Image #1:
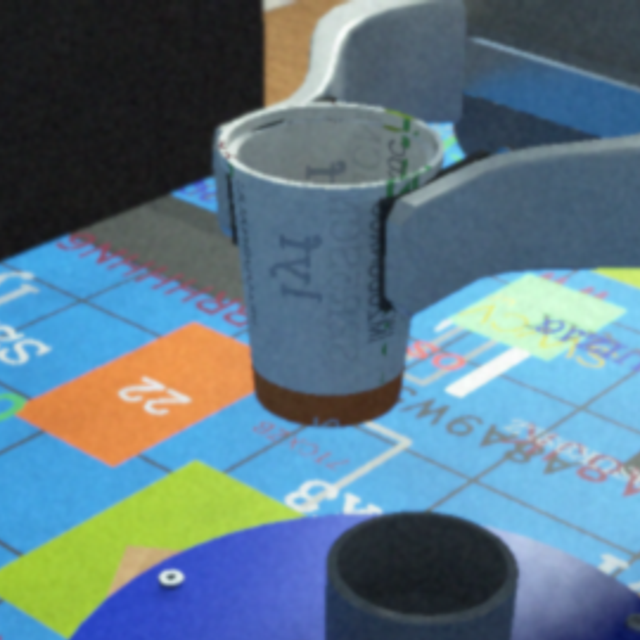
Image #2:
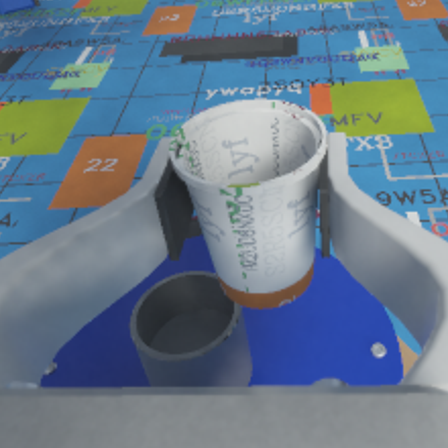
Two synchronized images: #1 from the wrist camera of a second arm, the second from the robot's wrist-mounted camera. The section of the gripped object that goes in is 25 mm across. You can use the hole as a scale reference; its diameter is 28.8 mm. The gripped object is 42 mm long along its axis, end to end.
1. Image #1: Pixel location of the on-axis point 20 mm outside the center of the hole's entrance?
(429, 461)
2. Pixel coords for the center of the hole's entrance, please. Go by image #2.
(185, 311)
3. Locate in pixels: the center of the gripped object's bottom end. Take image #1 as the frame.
(327, 389)
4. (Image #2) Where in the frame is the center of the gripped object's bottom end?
(266, 270)
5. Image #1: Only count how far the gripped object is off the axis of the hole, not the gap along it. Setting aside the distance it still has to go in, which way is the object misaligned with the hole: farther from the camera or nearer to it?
Farther
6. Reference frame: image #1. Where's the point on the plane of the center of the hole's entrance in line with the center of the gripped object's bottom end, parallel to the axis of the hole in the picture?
(326, 493)
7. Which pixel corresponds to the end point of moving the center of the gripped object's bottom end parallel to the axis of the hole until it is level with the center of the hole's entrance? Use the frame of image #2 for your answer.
(273, 320)
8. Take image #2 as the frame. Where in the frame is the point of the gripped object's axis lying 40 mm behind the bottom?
(249, 146)
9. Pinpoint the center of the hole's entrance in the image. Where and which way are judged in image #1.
(422, 563)
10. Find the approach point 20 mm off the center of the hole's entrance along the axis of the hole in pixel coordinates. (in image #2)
(172, 264)
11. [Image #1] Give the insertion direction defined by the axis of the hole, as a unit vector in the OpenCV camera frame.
[-0.02, 0.76, 0.65]
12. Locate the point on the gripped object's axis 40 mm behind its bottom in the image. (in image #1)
(331, 156)
